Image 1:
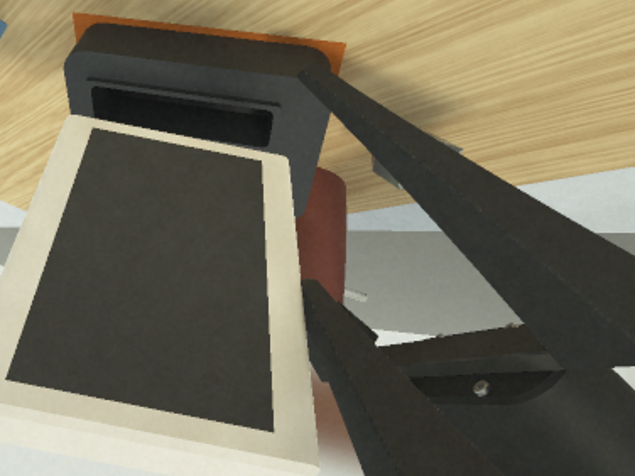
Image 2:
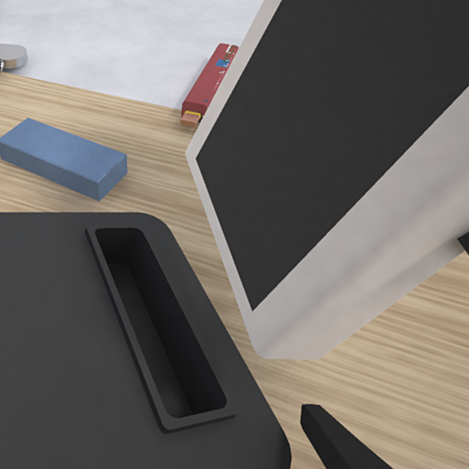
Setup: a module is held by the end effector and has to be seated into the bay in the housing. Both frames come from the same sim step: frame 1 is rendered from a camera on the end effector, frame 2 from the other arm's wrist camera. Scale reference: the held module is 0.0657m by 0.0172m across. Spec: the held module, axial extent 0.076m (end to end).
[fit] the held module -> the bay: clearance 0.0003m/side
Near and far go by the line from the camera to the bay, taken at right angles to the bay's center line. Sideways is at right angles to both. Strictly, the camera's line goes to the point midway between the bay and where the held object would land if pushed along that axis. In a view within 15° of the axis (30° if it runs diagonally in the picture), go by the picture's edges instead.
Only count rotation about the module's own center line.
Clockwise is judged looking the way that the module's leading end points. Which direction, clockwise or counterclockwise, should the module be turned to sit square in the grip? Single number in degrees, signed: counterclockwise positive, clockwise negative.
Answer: 9
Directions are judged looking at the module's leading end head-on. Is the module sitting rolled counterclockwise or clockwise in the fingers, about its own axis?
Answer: counterclockwise
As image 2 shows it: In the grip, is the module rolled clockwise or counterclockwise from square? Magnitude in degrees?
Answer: 9° clockwise
